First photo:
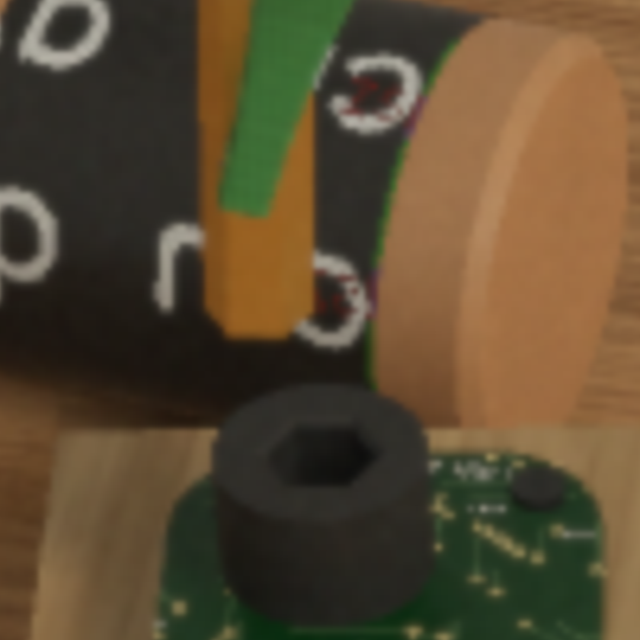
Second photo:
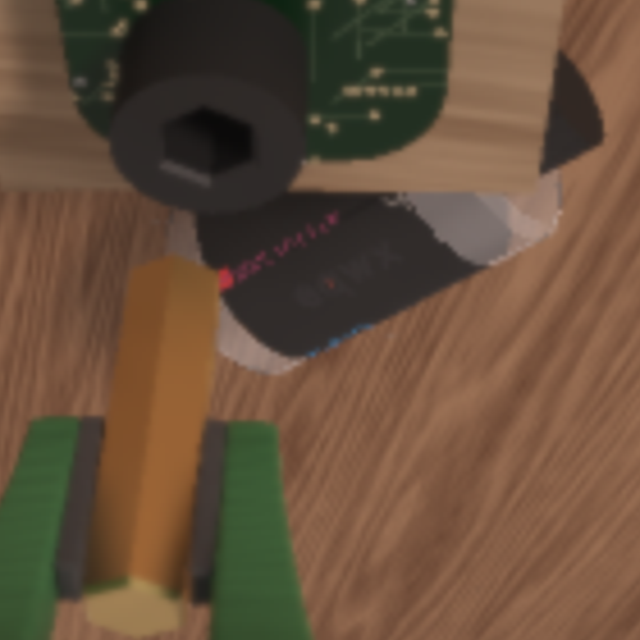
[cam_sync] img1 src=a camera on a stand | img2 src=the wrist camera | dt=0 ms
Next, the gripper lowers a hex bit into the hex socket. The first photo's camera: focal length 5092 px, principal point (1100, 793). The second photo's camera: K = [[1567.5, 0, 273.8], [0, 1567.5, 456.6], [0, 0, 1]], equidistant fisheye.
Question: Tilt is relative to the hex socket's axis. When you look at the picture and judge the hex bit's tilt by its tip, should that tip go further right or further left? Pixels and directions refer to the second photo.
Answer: The tip should go further left.
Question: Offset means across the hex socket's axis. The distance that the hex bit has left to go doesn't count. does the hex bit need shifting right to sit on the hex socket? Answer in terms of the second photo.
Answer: yes
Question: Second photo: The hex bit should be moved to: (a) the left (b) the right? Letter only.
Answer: b
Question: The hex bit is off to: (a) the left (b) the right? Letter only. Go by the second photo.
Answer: a
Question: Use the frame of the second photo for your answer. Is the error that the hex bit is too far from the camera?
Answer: Yes
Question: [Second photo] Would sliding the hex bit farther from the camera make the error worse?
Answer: Yes
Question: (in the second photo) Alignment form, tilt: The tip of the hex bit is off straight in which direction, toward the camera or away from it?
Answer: The tip is off straight by 3° away from the camera.
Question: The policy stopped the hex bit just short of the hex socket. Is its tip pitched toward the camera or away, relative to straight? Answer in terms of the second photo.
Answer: Its tip is pitched away from the camera.
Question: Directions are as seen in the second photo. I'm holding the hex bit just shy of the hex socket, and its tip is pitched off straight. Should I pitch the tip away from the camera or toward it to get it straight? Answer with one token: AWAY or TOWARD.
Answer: TOWARD
